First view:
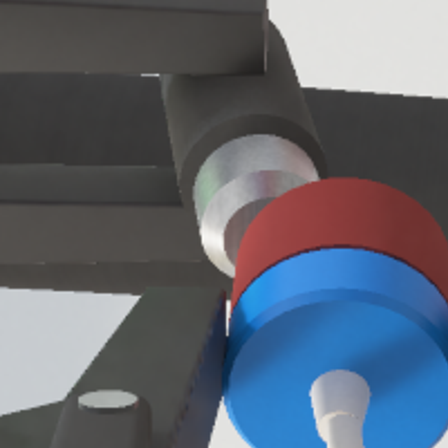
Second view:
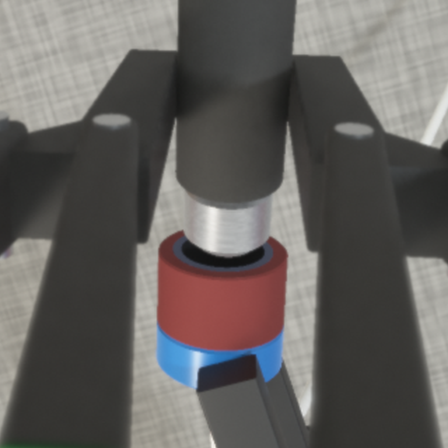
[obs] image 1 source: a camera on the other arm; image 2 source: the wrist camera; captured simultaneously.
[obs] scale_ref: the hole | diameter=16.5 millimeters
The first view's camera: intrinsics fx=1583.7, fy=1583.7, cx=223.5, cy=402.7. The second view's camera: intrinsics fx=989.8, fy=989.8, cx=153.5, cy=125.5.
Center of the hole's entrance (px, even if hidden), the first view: (343, 271)
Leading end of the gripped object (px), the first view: (268, 237)
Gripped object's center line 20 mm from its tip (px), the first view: (248, 160)
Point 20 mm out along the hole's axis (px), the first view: (345, 188)
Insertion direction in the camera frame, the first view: [-0.07, 0.60, -0.80]
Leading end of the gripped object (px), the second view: (226, 239)
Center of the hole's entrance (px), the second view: (222, 249)
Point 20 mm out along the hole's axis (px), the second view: (226, 153)
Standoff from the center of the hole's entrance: 6.4 mm
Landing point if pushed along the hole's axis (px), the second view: (225, 270)
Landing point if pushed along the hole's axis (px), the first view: (265, 265)
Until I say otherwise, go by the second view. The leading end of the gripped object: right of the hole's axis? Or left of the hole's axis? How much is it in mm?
0.6 mm right
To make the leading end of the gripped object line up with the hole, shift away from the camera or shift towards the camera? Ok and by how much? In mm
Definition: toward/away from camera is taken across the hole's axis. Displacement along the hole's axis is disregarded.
9.2 mm away
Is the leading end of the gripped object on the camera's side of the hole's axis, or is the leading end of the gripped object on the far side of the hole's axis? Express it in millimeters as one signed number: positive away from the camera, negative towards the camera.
-9.2
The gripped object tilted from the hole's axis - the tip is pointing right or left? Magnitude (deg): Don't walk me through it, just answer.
0°
